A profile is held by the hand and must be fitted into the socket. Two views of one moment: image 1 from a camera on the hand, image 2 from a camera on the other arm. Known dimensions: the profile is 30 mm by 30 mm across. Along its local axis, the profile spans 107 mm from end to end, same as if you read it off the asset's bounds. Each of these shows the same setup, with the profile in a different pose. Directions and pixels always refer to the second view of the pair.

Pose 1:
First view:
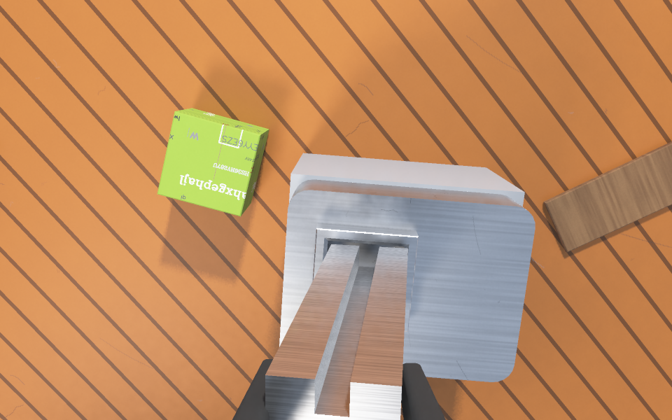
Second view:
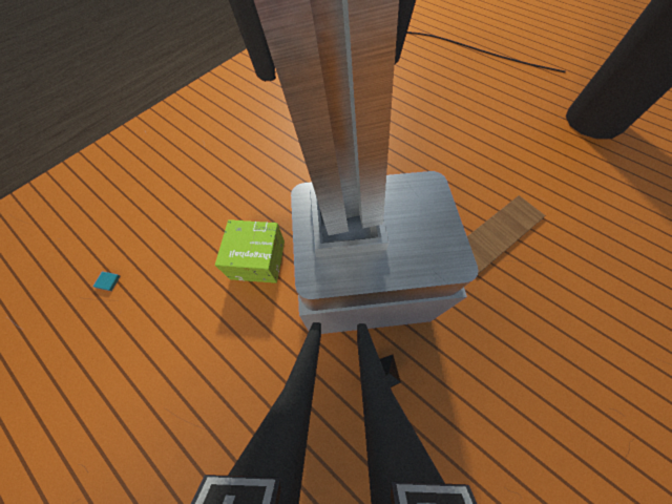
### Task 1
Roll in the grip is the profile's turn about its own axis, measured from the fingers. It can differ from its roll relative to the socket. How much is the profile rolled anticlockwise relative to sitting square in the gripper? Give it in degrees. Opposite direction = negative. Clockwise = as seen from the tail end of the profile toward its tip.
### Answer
0

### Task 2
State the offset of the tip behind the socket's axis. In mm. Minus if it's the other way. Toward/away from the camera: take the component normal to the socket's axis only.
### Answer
2
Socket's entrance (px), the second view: (347, 214)
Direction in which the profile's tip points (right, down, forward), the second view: [0.12, 0.41, 0.91]
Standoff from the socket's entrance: 5 mm

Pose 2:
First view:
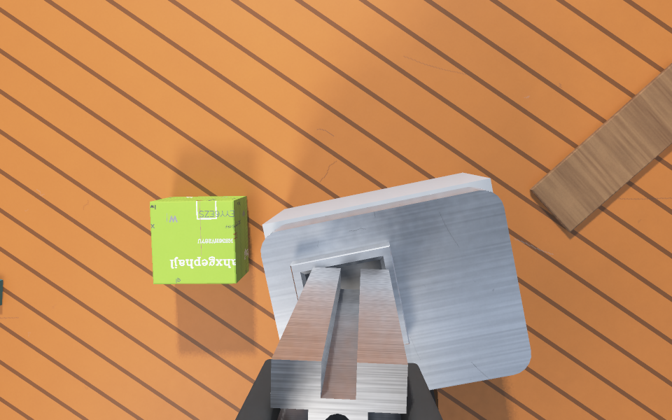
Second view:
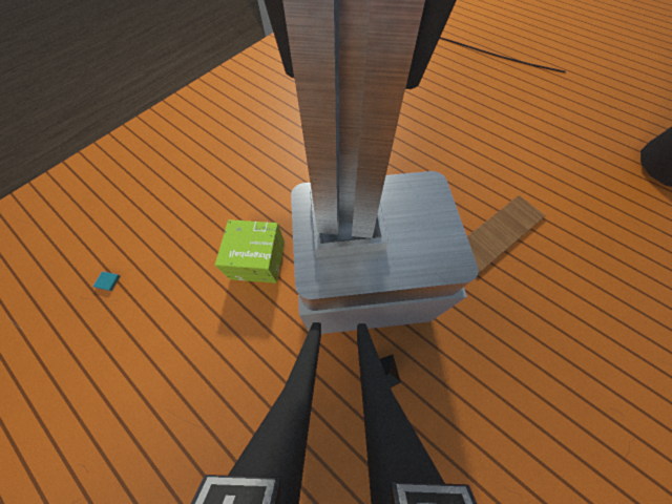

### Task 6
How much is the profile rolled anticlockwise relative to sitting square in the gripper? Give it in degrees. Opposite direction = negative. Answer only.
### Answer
0

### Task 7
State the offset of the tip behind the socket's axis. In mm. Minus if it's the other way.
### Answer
0
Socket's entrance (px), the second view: (347, 214)
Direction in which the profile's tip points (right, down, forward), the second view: [0.01, 0.43, 0.90]
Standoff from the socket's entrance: 2 mm
